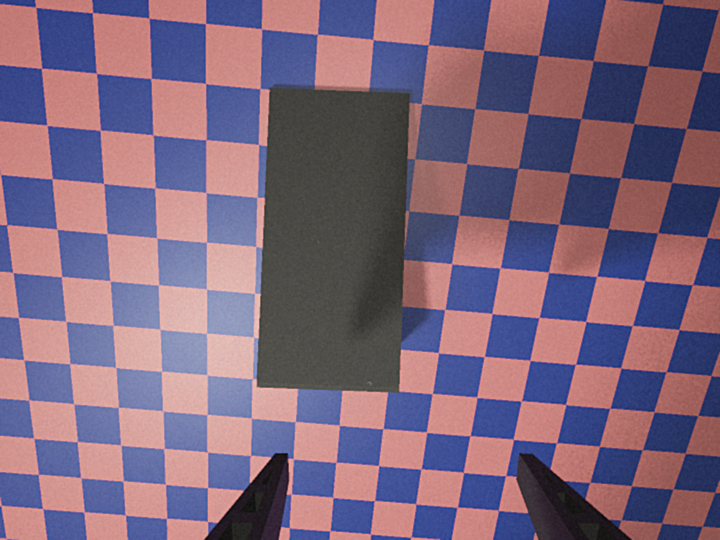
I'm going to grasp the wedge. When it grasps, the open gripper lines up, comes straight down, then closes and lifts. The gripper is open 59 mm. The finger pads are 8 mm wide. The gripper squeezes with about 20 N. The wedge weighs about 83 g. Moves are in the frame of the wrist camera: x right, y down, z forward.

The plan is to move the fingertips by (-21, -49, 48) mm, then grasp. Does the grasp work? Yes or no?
Yes

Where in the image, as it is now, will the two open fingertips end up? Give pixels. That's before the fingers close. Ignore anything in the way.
(251, 275) and (413, 275)

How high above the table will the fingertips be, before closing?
15 mm
